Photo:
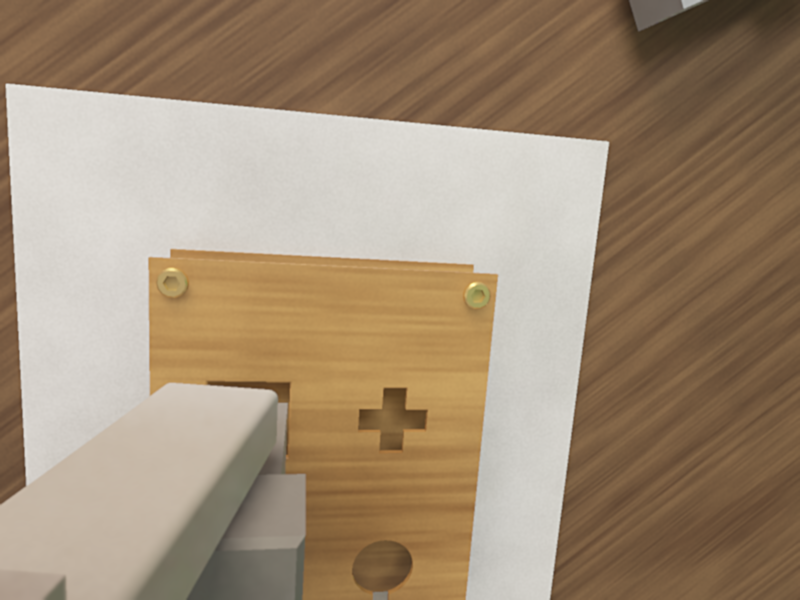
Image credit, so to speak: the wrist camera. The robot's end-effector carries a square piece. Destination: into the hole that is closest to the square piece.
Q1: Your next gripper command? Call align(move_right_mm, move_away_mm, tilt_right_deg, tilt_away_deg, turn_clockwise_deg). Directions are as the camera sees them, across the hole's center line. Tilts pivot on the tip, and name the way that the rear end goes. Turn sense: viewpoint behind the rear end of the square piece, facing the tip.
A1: align(0.0, 0.0, 0, 0, 0)
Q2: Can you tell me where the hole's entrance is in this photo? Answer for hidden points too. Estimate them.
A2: (248, 420)
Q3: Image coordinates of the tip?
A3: (242, 444)
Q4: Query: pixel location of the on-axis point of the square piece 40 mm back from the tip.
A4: (212, 556)
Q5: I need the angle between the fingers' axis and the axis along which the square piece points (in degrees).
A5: 11°
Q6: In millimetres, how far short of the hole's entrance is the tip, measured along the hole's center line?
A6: 13 mm
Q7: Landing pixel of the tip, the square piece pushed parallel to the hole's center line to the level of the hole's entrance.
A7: (248, 420)
